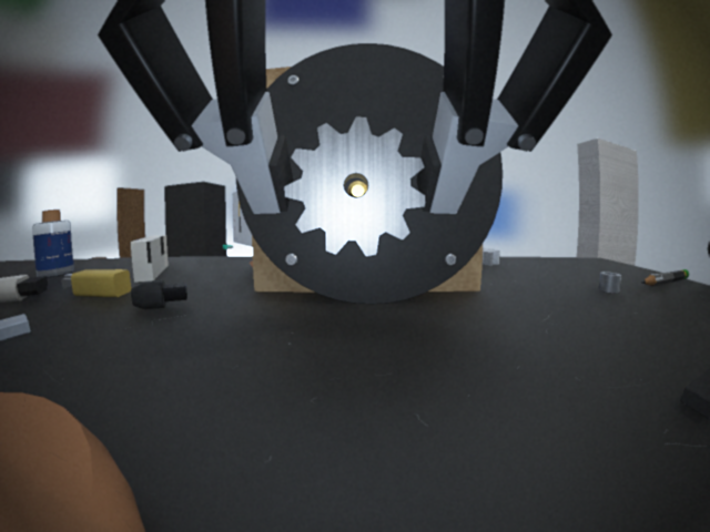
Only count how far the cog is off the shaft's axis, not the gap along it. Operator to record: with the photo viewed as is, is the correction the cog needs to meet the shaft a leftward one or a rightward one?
Rightward
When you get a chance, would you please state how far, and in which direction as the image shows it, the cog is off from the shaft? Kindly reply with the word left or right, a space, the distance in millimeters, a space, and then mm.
left 0.9 mm
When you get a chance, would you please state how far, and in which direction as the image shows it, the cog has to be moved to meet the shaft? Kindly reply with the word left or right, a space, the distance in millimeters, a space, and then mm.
right 0.9 mm
